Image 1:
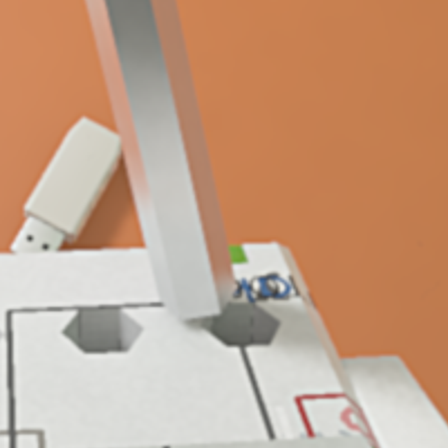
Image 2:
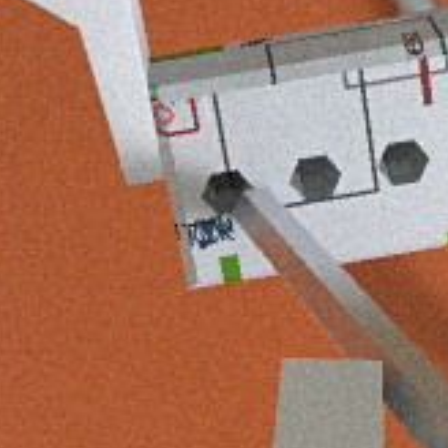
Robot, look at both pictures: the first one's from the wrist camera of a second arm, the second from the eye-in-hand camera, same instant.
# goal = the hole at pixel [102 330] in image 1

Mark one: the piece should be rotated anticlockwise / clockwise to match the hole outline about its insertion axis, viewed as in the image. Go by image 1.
anticlockwise
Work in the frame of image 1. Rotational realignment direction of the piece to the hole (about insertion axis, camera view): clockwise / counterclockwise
counterclockwise
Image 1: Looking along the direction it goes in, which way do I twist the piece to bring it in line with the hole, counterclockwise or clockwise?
Twist it 7° counterclockwise.
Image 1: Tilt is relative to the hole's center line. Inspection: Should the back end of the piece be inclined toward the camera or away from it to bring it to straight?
The back end should be inclined 5° away from the camera.
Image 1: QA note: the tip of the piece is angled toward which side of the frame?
Right
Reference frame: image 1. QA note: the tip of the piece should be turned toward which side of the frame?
Left
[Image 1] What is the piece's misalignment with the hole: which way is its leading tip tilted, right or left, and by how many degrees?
Right, 13 degrees
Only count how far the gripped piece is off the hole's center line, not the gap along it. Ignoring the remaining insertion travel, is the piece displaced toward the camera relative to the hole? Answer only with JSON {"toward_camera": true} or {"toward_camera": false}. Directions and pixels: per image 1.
{"toward_camera": false}
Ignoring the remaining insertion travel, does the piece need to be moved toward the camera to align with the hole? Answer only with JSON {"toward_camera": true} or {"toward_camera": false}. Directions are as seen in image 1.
{"toward_camera": true}
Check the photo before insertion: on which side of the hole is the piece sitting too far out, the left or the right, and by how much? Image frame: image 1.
The right, 9 mm
